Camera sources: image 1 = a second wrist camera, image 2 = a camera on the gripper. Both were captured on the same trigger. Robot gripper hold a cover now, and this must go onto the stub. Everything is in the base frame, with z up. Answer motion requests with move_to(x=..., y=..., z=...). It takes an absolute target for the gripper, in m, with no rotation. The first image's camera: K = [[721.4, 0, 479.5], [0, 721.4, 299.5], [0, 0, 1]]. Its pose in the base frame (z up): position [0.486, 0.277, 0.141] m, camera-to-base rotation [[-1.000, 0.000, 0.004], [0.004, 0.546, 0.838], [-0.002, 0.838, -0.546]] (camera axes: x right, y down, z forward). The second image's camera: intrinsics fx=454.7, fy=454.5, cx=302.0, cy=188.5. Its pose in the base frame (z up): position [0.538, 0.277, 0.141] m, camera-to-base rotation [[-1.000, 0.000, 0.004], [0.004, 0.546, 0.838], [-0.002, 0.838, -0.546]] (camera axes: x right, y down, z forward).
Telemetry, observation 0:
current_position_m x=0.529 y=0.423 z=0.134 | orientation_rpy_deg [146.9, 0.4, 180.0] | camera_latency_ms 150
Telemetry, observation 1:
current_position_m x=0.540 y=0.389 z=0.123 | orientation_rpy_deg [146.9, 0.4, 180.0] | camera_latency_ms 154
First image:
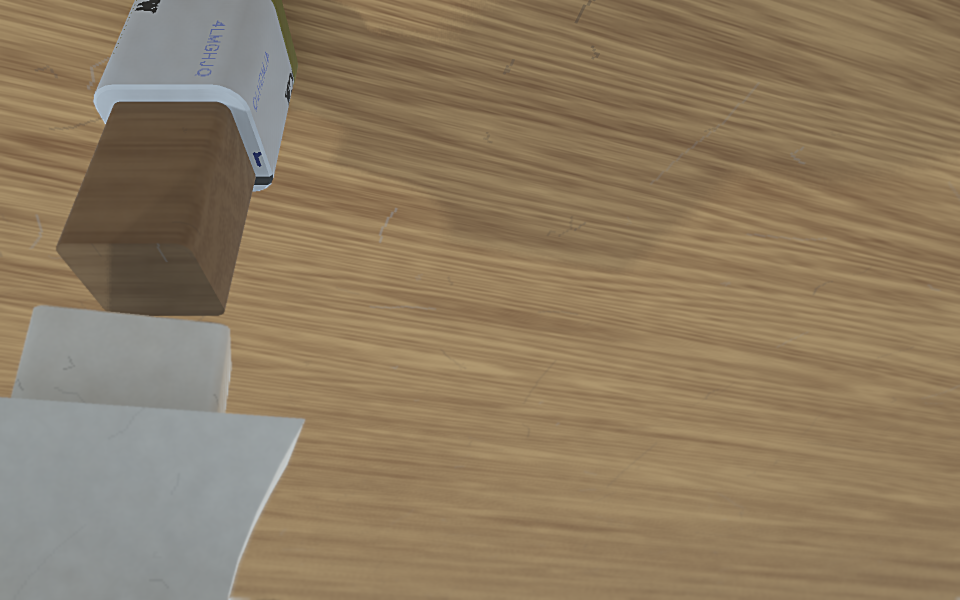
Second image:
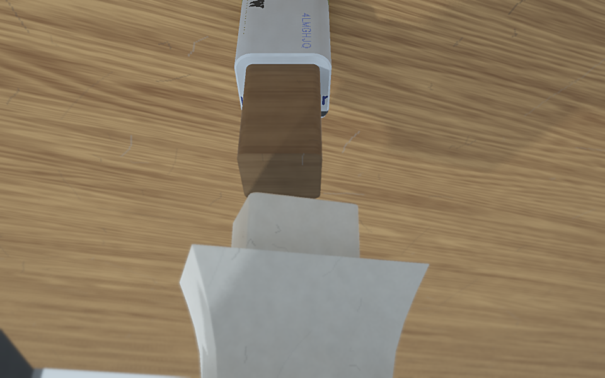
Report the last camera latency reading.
154 ms
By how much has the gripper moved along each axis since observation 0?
x=0.011 y=-0.034 z=-0.011
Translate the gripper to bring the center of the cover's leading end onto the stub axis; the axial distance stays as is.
move_to(x=0.543, y=0.390, z=0.123)
